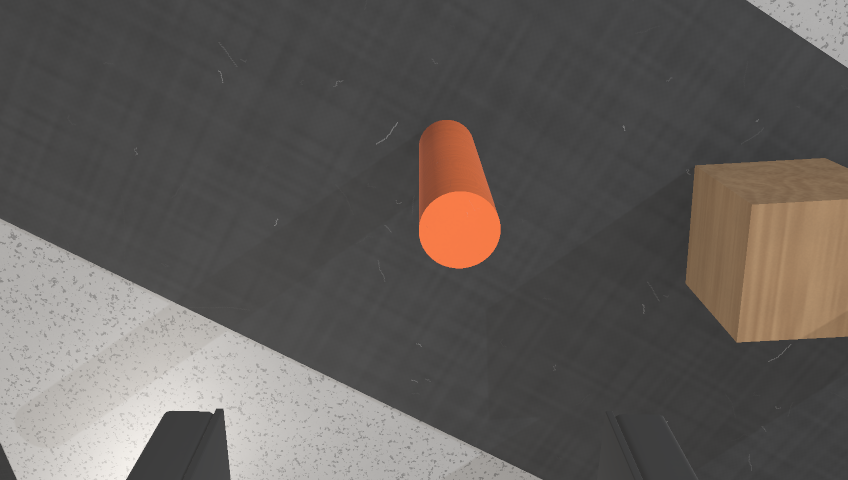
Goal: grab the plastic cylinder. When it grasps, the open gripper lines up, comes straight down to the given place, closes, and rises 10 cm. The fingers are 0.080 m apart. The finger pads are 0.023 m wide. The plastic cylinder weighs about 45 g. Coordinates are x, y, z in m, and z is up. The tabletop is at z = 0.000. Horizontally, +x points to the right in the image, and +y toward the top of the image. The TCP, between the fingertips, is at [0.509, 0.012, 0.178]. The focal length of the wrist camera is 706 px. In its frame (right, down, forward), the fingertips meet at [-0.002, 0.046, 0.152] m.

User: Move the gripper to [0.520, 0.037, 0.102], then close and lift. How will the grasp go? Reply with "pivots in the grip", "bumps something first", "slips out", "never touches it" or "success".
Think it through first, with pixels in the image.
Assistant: Open fingertips: [320, 226] and [583, 228]
Their height above the table: 0.102 m
Way in: clear.
The fingers overlap it by 0.006 m from their tips.
Width at the pads: 0.024 m
Once gripped, the pads press on it head-on.
Weight: about 45 g
Center of mass: [451, 180], 0.002 m horizontally from the middle of where it's gripped
The pads can hold that.
Answer: success
